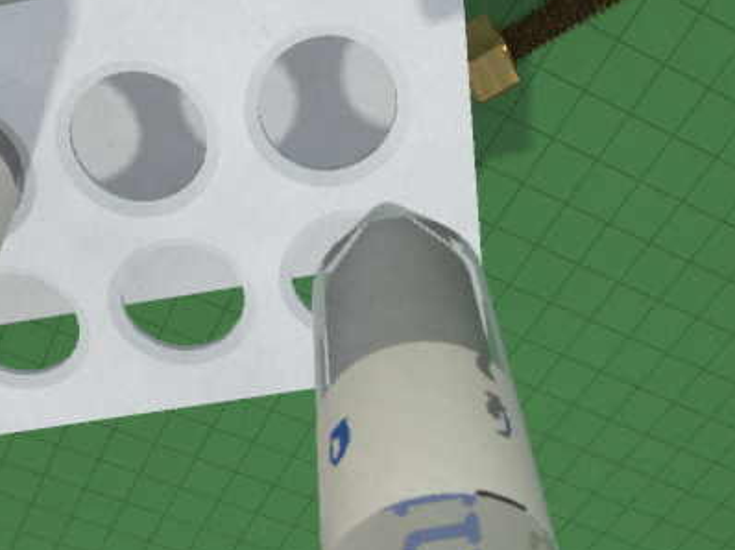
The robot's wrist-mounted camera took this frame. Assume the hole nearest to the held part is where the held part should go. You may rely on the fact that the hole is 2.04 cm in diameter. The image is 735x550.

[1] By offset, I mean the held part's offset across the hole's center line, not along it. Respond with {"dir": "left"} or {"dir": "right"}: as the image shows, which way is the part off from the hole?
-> {"dir": "right"}

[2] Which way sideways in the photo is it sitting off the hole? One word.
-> right

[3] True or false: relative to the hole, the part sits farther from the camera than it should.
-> True

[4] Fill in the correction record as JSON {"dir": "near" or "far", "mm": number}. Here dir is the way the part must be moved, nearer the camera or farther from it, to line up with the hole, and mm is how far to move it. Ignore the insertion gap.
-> {"dir": "near", "mm": 2.7}
